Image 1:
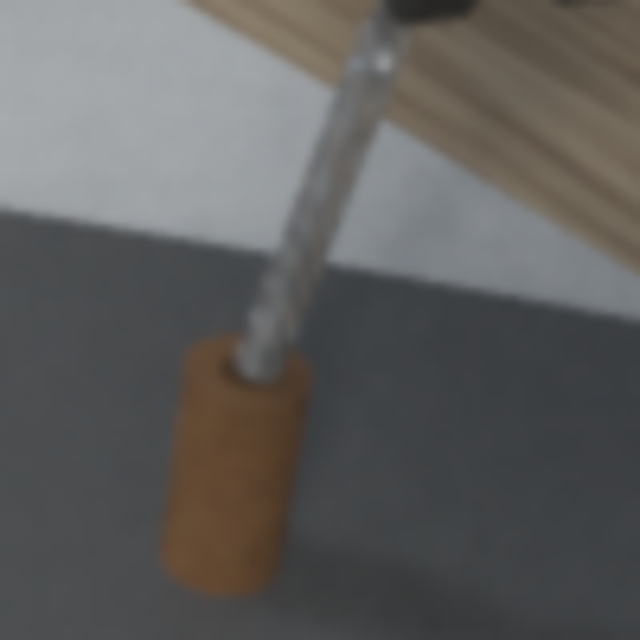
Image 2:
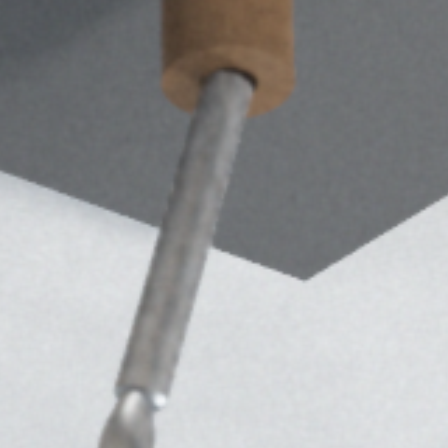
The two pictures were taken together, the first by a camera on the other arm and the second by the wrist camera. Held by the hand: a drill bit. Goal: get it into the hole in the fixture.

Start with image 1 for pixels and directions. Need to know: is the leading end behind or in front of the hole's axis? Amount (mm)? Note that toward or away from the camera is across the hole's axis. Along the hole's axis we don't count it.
0.8 mm in front

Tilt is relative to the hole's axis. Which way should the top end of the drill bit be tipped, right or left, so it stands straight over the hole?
It should be tipped left.

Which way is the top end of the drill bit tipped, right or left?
It's tipped right.

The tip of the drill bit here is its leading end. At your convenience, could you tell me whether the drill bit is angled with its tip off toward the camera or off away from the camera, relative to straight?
Toward
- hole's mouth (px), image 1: [248, 371]
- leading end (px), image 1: [255, 372]
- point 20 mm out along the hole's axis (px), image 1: [282, 131]
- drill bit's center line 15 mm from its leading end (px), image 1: [325, 190]
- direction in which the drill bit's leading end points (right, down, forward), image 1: [-0.26, 0.77, 0.58]
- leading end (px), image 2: [228, 82]
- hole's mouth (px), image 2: [228, 83]
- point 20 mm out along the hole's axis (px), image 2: [233, 340]
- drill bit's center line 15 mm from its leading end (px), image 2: [176, 268]
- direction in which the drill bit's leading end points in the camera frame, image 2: [0.25, -0.84, 0.48]
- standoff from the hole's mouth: 0.5 mm
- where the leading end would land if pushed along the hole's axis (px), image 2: [228, 76]
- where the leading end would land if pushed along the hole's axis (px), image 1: [254, 378]
